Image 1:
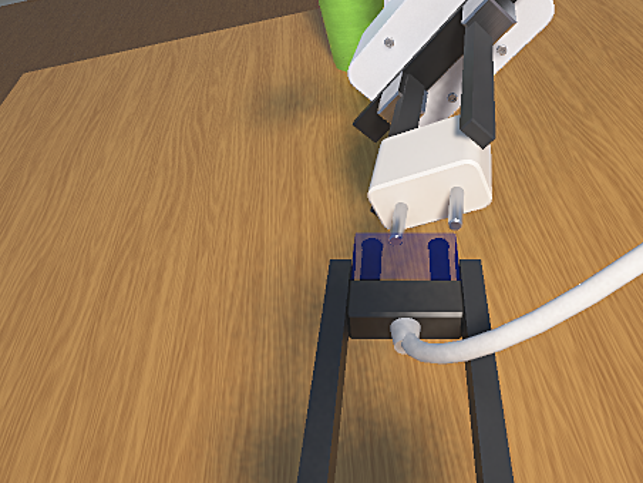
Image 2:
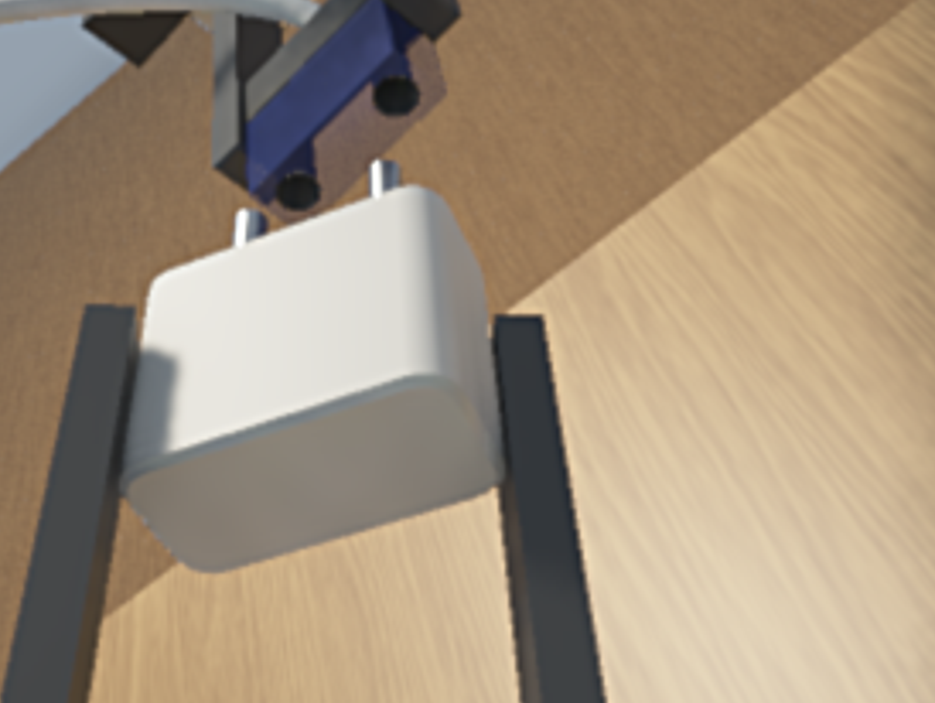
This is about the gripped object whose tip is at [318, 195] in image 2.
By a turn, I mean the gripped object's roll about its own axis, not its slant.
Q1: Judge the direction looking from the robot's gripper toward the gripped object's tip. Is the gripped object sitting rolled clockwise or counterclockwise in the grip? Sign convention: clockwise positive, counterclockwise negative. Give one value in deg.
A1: -26.5
